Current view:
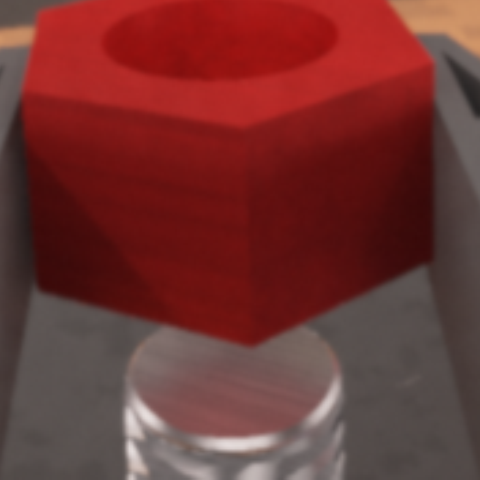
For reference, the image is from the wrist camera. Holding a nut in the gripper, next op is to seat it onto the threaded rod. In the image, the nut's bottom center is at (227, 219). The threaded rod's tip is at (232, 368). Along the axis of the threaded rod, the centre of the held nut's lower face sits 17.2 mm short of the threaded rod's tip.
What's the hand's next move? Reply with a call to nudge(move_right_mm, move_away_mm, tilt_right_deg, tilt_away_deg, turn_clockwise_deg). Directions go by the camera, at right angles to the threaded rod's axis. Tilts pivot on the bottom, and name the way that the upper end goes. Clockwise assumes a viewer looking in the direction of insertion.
nudge(0.0, -0.2, 0, 0, 0)
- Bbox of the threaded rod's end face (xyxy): [132, 308, 333, 439]
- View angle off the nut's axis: 61°
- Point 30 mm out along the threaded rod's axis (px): (223, 105)
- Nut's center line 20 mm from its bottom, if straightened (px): (221, 38)
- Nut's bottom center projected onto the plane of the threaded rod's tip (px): (232, 366)
